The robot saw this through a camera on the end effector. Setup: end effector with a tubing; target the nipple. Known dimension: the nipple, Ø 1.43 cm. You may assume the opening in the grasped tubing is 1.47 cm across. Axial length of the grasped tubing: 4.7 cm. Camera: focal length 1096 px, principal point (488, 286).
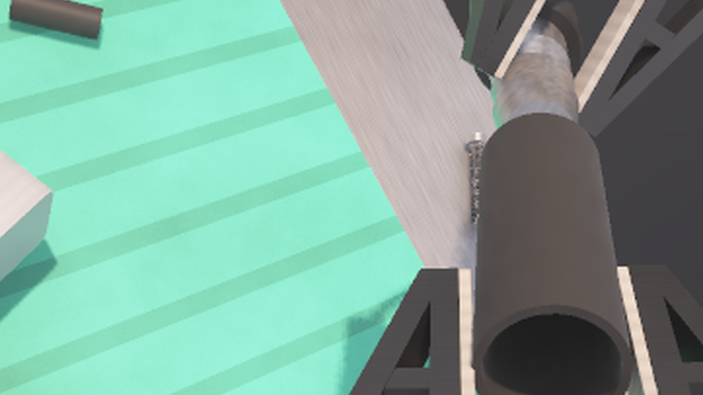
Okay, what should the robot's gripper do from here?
Tilt the tubing's tail end 2° to the right and 4° further from the camera, pivoting on its leading end. Move the tubing 0.7 mm to the right and 5.8 mm further from the camera. Then guide it straight on.
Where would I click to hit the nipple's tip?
(539, 131)
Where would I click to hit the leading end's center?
(539, 166)
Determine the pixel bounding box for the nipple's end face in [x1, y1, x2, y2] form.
[504, 100, 573, 162]
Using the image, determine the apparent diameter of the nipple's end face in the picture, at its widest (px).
70 px
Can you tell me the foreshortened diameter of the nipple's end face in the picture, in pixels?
61 px
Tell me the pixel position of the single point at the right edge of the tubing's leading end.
(599, 159)
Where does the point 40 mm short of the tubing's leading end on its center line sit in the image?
(549, 332)
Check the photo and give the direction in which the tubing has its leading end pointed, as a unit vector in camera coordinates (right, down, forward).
[0.01, -0.55, 0.84]
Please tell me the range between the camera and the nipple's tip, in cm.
17.6 cm
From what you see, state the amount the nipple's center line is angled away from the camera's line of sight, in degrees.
29°
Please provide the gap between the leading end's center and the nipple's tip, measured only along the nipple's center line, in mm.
20.7 mm
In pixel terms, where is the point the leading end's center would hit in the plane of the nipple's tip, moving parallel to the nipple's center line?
(530, 99)
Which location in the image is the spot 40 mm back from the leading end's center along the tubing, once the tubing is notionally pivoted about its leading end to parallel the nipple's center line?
(565, 349)
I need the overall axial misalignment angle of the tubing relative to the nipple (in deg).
4°
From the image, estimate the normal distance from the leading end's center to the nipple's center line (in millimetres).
5.9 mm
